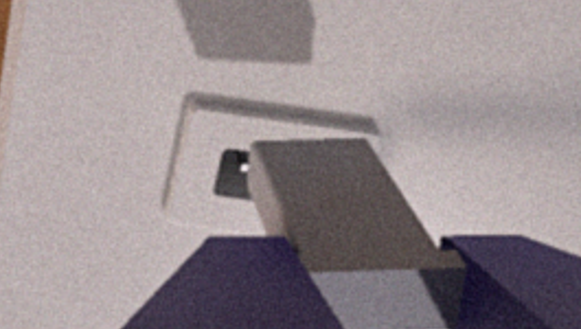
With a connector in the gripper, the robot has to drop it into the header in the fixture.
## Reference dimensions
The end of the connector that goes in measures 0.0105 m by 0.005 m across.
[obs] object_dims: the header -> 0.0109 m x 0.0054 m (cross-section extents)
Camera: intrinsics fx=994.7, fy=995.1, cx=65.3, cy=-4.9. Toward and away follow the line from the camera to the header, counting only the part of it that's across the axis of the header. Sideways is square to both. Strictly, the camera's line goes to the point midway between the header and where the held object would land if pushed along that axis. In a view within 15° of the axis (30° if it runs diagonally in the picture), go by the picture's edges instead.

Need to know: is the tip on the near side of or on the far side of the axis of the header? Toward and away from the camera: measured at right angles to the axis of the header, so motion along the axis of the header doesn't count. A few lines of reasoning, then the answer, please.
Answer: Tip at [306, 162], header at [272, 179]
Gap along the axis ≈ 6.9 mm
Pushed straight in, it lands at [290, 125]
Its miss has a component of 45.4 px to the near side
Scale that way ≈ 9.0 px/mm
Offset = 45.4 / 9.0 = 5.0 mm
Final answer: near side

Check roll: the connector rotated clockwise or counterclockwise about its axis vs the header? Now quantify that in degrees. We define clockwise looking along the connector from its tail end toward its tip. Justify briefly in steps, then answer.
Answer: Across its tip, its midline runs from [247, 163] to [364, 160]
Matched to the header, that would run from [249, 155] to [362, 168]
So it's rolled about 9° counterclockwise
Final answer: 9° counterclockwise

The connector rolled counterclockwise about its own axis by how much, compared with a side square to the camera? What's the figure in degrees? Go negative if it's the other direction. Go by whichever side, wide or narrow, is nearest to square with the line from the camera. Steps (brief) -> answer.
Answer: Across its tip, its midline runs from [247, 163] to [364, 160]
Square to the camera, that would run from [253, 187] to [360, 136]
So it's rolled about 28° clockwise
Final answer: -28

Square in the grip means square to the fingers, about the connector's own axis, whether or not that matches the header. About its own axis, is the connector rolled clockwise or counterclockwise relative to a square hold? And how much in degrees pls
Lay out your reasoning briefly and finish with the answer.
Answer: Across its tip, its midline runs from [247, 163] to [364, 160]
Square in the fingers, that would run from [247, 163] to [364, 160]
So it's rolled about 0°
Final answer: 0°
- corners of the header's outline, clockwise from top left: [223, 147], [333, 163], [320, 210], [211, 195]
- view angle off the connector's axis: 35°
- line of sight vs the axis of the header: 33°
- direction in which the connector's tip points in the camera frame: [-0.05, -0.36, 0.93]
